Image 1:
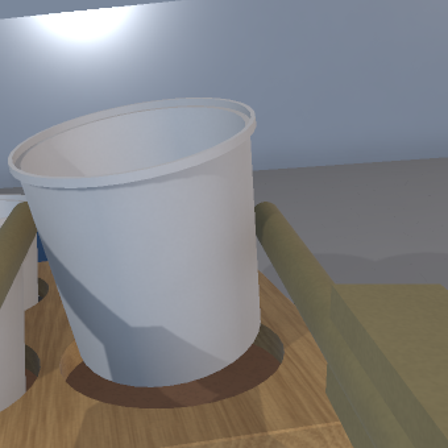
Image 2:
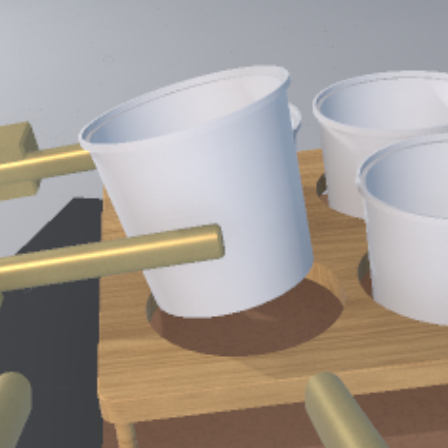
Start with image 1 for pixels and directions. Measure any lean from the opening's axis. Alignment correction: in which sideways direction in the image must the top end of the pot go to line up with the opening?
Right
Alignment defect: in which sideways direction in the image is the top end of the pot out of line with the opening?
Left
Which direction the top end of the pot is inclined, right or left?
It is inclined to the left.
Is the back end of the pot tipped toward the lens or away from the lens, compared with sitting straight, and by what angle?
Toward the lens, 11°
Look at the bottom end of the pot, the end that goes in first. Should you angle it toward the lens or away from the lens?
toward
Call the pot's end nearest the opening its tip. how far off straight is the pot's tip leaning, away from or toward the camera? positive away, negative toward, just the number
+11°
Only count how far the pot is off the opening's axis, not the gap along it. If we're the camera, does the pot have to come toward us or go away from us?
away from us
